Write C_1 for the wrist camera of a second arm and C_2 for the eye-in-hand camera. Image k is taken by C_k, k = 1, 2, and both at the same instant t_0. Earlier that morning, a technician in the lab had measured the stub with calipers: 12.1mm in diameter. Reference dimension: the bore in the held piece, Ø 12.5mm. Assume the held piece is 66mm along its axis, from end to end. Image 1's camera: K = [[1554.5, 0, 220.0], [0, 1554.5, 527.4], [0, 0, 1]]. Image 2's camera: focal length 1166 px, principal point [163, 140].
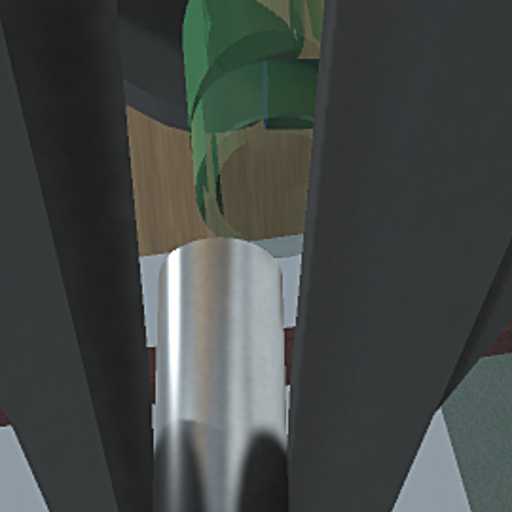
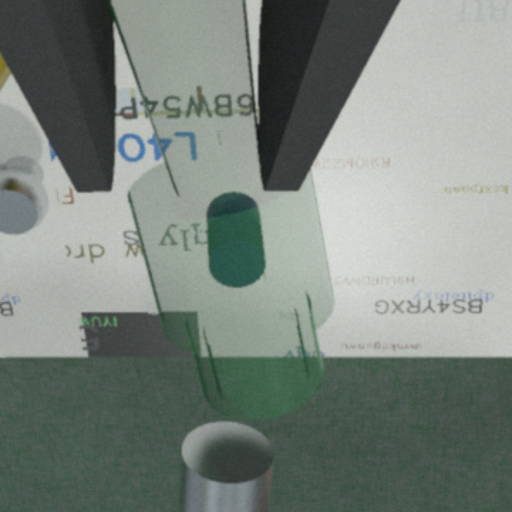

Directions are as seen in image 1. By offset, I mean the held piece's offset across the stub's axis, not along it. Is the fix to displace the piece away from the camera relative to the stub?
Yes
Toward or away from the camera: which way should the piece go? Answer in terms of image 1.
Away from the camera
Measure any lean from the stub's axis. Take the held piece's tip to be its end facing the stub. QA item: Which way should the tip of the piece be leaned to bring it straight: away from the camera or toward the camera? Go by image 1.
The tip should be leaned 14° away from the camera.
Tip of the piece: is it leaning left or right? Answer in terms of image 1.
Right.
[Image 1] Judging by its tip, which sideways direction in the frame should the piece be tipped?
Left
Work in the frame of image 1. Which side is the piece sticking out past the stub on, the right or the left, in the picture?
right
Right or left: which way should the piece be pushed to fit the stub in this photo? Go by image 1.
It should be pushed to the left.
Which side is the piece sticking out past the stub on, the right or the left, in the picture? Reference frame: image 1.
right
